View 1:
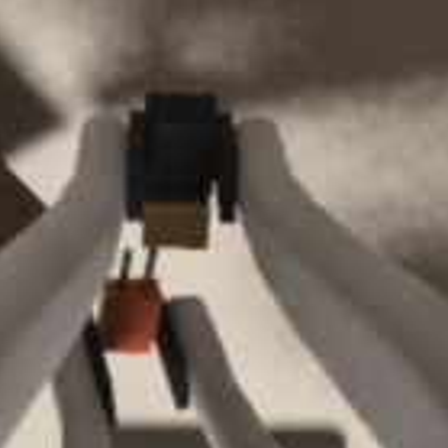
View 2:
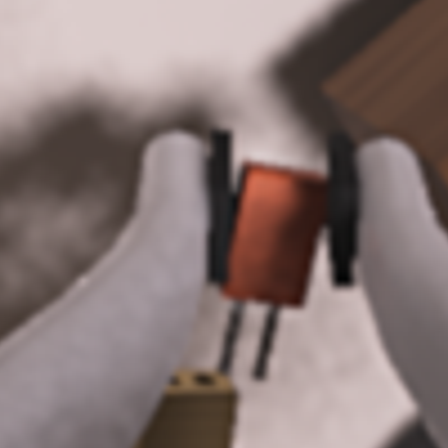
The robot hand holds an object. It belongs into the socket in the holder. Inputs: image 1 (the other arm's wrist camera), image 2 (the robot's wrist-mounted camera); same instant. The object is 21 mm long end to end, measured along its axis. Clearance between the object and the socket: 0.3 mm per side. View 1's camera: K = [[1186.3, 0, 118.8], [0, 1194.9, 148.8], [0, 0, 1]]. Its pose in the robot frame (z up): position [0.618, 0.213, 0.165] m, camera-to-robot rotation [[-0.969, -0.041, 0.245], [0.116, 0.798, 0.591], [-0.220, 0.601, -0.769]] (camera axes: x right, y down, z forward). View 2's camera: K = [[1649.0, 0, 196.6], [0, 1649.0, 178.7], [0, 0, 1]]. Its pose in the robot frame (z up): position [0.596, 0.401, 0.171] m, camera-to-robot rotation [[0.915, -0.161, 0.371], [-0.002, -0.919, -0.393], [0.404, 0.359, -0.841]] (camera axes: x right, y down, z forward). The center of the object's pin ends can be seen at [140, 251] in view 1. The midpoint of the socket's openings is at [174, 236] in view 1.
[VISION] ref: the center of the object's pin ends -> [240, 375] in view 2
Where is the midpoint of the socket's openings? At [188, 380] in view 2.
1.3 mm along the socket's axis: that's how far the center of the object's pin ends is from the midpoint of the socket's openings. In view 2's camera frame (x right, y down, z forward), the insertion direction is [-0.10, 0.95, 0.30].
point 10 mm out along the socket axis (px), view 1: [172, 285]
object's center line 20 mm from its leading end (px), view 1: [122, 339]
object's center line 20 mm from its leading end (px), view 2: [286, 176]
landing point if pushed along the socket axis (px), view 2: [239, 388]
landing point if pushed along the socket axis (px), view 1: [140, 244]

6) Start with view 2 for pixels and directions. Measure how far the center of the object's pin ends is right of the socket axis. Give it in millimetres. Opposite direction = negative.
5

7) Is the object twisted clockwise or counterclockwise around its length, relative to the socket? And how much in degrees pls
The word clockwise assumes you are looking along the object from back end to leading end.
Can't tell exactly from this view: probably between 18° clockwise and 11° counterclockwise. A closer look or another angle would help.

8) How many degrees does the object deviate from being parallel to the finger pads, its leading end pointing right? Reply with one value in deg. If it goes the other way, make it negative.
-10

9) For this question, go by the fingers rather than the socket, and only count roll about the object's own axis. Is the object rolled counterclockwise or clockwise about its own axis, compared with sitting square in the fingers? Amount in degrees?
Can't tell exactly from this view: somewhere between 14° clockwise and 15° counterclockwise. A closer look or another angle would help.

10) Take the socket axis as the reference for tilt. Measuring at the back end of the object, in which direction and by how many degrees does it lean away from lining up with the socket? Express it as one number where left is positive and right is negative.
-6°

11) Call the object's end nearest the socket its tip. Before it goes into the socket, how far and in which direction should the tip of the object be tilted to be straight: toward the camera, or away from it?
4° away from the camera
